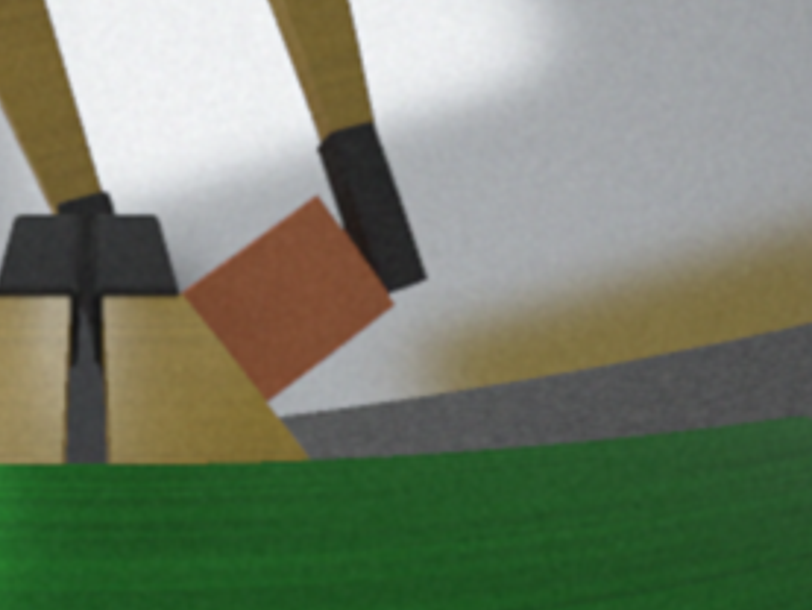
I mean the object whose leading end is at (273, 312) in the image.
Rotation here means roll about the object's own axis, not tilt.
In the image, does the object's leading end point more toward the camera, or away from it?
Toward

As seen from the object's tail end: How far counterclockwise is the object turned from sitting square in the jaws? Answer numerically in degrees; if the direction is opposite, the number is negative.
-19

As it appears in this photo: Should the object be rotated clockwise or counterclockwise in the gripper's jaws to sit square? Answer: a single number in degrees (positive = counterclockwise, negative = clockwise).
-19

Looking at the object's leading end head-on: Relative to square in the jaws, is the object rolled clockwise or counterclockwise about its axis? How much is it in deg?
19° counterclockwise

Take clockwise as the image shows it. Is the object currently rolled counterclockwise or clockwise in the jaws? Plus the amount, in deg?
19° counterclockwise
